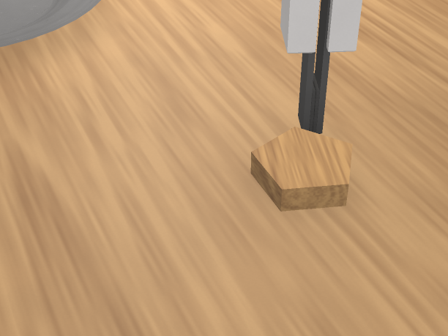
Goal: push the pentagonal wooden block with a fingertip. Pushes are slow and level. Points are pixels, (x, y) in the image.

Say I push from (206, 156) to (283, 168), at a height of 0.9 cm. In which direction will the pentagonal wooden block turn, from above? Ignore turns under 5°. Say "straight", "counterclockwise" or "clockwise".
straight
